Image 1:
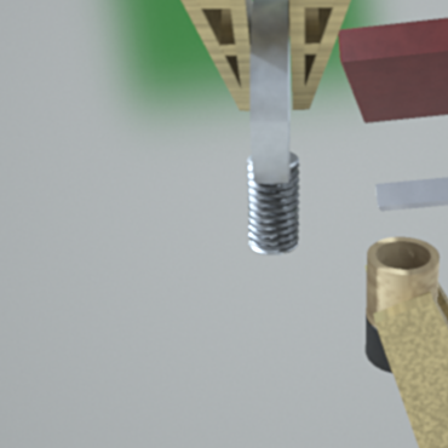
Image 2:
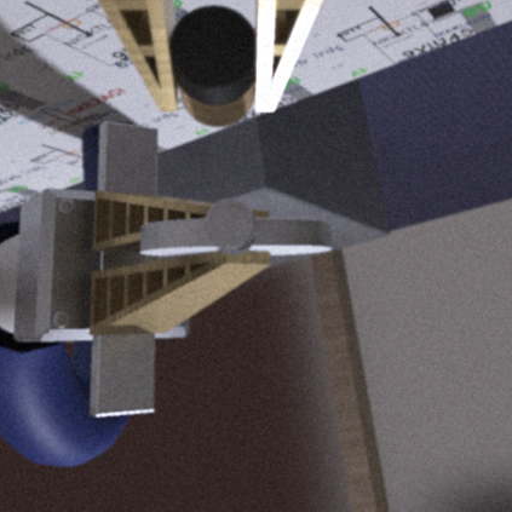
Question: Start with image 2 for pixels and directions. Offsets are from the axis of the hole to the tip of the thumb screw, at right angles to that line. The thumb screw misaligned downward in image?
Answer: Yes

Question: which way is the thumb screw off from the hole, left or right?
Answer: right

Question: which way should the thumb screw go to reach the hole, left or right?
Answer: left

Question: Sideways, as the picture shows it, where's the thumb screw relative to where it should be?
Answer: Too far right

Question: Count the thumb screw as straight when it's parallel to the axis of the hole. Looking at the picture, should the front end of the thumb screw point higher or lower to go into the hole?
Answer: higher

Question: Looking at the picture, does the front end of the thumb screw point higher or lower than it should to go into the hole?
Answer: lower

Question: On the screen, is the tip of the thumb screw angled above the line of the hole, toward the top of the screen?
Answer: No

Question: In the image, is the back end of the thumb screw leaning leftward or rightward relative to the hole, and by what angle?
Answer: Rightward, 2°

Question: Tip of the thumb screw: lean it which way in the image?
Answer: Right
